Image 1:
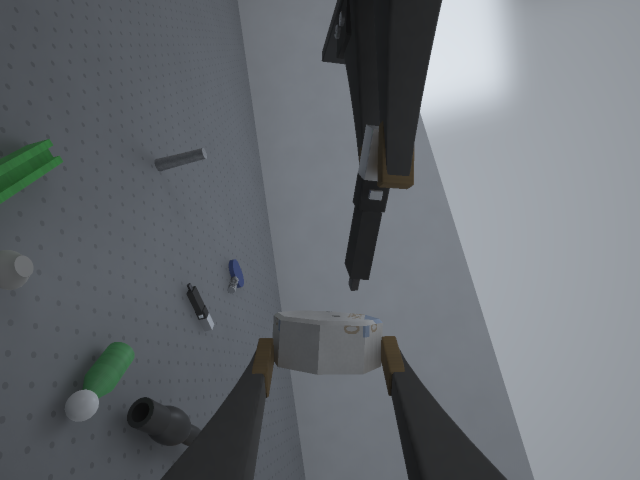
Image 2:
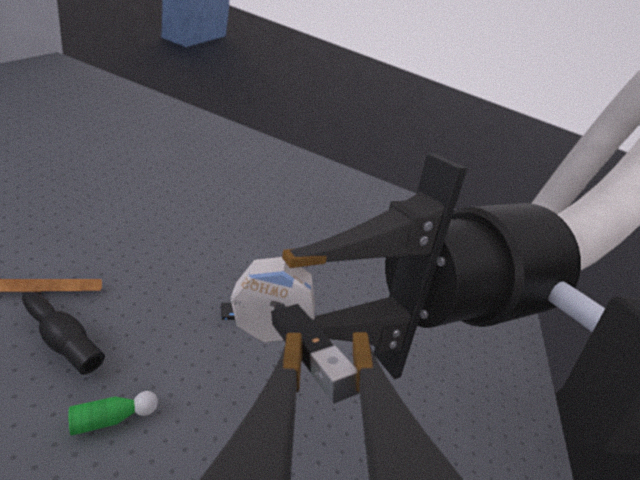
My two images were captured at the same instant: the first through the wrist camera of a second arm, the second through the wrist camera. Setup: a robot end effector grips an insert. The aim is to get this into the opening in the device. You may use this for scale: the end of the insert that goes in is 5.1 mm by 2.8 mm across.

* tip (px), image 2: (279, 306)
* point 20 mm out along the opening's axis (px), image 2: (270, 331)
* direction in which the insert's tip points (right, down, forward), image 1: [-0.13, 0.92, 0.37]
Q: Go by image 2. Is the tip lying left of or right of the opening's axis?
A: right
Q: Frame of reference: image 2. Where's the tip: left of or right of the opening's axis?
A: right
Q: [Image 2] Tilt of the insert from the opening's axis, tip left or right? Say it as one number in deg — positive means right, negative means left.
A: -27
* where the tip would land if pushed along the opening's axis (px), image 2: (281, 294)
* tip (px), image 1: (353, 287)
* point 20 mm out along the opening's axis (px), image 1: (338, 258)
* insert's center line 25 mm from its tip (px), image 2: (305, 338)
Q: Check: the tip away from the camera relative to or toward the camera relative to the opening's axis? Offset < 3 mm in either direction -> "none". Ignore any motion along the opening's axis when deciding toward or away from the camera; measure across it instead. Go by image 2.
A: toward
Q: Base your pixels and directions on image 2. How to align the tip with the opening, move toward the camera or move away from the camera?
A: away
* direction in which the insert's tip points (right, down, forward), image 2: [-0.46, -0.32, 0.83]
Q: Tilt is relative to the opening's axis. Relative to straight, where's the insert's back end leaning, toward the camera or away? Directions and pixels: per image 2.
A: It's leaning toward the camera.
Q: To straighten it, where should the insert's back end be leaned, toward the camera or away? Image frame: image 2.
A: It should be leaned away from the camera.
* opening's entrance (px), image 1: (335, 316)
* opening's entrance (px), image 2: (275, 304)
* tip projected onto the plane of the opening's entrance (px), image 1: (351, 317)
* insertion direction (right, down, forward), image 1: [-0.05, 0.99, -0.09]
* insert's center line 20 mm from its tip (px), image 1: (363, 234)
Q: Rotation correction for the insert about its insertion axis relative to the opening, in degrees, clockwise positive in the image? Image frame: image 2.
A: +16
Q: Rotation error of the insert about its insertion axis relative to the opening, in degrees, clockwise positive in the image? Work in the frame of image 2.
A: -16
